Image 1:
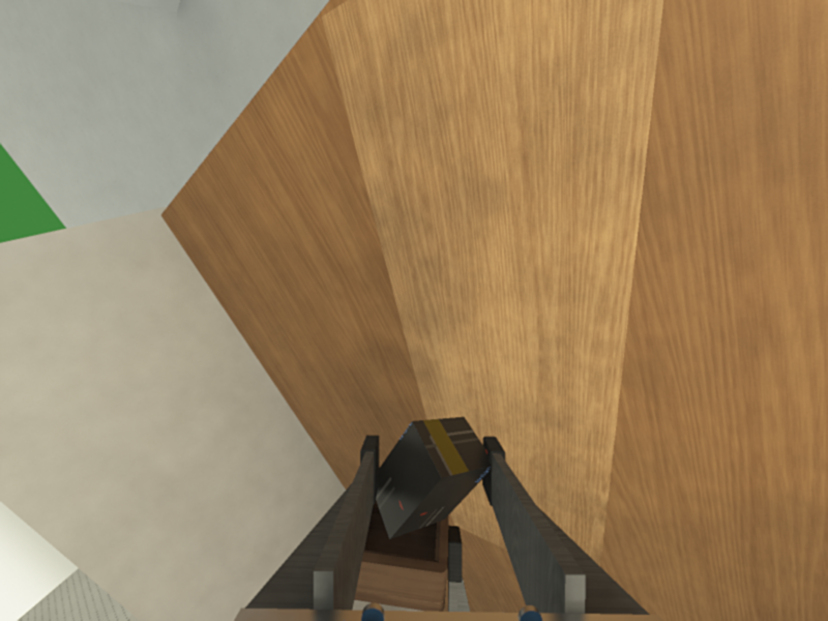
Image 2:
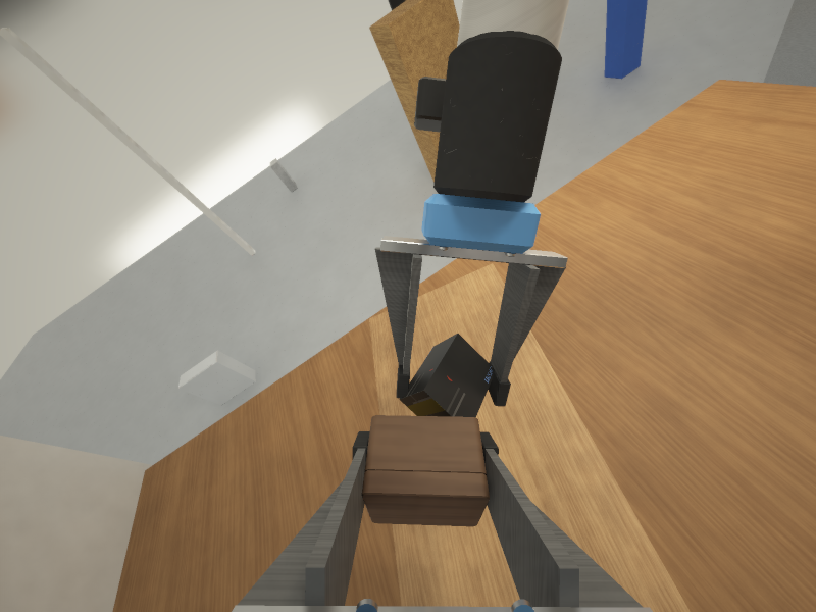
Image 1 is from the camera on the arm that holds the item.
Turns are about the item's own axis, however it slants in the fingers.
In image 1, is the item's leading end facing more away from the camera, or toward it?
Away
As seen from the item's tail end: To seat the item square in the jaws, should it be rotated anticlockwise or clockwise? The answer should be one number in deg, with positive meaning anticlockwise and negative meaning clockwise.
-30
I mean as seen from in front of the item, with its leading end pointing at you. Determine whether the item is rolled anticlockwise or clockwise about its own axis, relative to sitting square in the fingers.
Clockwise
